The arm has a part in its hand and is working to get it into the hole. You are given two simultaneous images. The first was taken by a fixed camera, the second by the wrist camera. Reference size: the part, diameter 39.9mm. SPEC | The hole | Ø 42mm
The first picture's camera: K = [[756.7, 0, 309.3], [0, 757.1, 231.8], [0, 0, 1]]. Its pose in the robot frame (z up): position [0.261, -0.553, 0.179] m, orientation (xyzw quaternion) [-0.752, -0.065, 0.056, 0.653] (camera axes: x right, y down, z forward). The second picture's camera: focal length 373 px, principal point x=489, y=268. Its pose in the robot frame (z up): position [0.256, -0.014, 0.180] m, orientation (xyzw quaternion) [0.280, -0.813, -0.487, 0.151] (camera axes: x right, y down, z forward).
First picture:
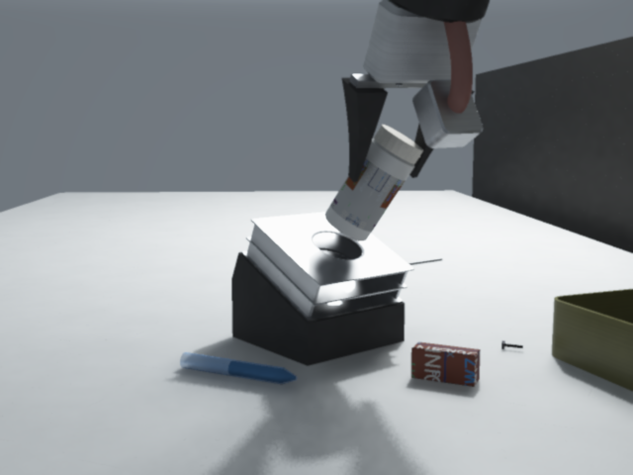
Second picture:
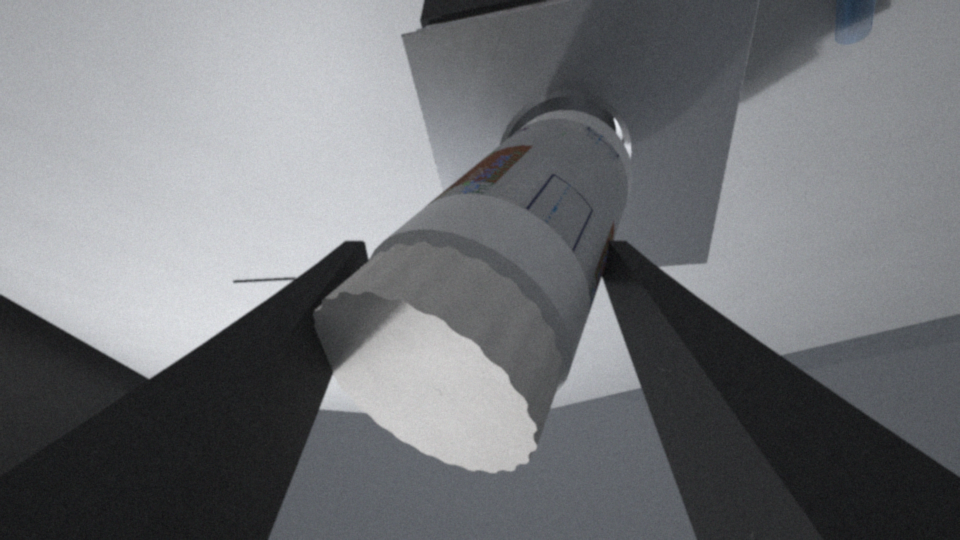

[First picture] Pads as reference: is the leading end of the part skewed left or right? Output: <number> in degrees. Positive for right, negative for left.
-24

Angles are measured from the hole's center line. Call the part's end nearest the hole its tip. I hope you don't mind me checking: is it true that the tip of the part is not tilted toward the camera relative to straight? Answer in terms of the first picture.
No

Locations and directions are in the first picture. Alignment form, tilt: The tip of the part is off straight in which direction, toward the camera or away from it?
The tip is off straight by 11° toward the camera.

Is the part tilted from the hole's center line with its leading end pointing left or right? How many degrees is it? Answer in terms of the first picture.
Left, 14°

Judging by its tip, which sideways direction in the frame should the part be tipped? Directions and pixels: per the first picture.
Right
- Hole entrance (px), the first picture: x=338, y=244
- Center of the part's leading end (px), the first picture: x=344, y=228
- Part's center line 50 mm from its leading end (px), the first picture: x=377, y=176
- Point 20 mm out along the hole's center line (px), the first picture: x=345, y=223
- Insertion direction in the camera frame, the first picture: [-0.26, 0.85, 0.45]
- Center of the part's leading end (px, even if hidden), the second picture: x=566, y=175
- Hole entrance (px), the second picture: x=562, y=160
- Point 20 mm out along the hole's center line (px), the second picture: x=565, y=184
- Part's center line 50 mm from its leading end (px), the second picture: x=506, y=261
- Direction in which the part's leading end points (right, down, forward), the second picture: [0.41, -0.56, 0.72]
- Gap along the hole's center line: 16 mm
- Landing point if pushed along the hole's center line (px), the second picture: x=563, y=156
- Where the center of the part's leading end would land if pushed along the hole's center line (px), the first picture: x=338, y=245
